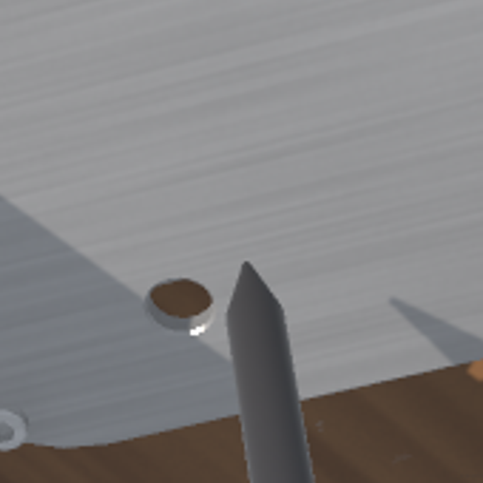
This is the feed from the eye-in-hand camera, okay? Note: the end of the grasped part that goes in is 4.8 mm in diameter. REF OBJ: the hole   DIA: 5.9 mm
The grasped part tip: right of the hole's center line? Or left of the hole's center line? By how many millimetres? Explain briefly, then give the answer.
Tip at [246, 264], hole at [180, 307]
Gap along the axis ≈ 10.6 mm
Pushed straight in, it lands at [251, 194]
Its miss has a component of 61.0 px right
Scale that way ≈ 11.24 px/mm
Offset = 61.0 / 11.24 = 5.4 mm
Final answer: Right, 5.4 mm

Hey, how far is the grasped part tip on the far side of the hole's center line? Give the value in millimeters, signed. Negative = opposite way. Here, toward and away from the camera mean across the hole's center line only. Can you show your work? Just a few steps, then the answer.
Tip at [246, 264], hole at [180, 307]
Gap along the axis ≈ 10.6 mm
Pushed straight in, it lands at [251, 194]
Its miss has a component of 118.7 px towards the camera
Scale that way ≈ 9.18 px/mm
Offset = 118.7 / 9.18 = 12.9 mm
Final answer: -12.9

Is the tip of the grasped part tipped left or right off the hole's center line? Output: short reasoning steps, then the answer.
Tip at [246, 264]
20 mm back along its center line: [271, 416]
If it were straight, that would be at [236, 414]
The difference has a component of 34.9 px right
At about 12.81 px/mm, that's 34.9 / 12.81 = 2.7 mm
Its tail end leans asin(2.7 / 20) = 8° that way, so its tip points left
Final answer: Left

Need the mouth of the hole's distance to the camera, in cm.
22.7 cm

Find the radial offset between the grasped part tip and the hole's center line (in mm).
14.0 mm
